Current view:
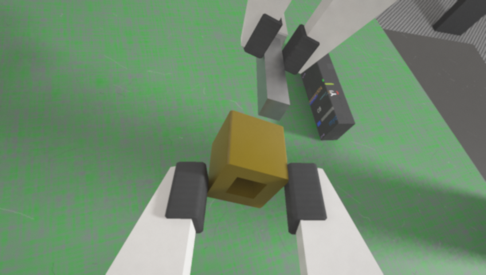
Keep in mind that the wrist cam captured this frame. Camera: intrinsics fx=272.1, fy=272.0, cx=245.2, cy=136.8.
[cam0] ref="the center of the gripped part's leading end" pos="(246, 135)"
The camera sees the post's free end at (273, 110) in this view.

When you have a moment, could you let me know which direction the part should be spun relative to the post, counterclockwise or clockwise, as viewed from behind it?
Counterclockwise
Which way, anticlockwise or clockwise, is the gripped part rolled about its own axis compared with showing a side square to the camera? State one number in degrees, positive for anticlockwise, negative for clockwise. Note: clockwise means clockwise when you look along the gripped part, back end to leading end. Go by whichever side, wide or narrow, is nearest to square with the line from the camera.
-24
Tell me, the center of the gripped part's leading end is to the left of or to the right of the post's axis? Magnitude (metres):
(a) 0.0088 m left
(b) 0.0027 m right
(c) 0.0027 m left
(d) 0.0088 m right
a
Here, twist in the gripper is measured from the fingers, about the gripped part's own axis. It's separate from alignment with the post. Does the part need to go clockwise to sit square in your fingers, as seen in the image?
No
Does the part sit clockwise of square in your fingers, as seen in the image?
Yes
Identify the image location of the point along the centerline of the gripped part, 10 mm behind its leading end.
(246, 162)
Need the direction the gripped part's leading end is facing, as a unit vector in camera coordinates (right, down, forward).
[0.01, -0.75, 0.66]
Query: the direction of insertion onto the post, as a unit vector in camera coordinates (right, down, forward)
[0.01, -0.75, 0.66]
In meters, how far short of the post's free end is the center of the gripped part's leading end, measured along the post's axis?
0.0100 m
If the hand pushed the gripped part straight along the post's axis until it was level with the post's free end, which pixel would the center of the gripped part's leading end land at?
(246, 112)
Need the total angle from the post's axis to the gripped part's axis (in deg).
0
